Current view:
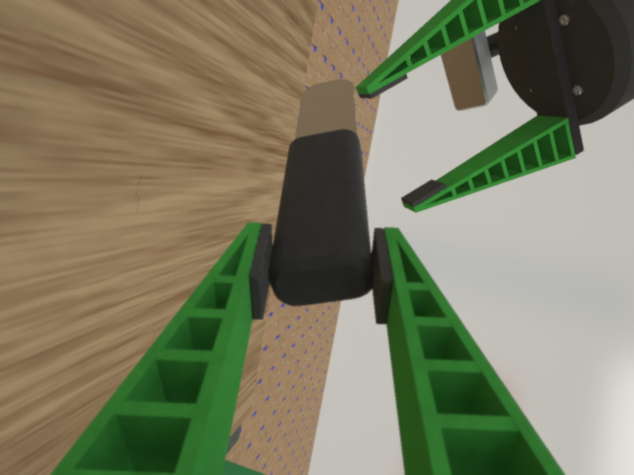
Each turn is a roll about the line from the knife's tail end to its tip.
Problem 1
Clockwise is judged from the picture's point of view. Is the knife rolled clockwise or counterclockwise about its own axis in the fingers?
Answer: counterclockwise

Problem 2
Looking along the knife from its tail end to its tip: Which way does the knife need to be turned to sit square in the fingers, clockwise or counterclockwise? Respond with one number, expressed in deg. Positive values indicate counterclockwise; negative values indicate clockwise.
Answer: -13.8

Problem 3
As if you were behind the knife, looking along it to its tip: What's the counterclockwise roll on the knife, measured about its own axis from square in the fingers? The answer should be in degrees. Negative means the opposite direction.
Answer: +13.8

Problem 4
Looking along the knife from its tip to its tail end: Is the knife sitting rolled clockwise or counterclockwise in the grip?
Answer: clockwise
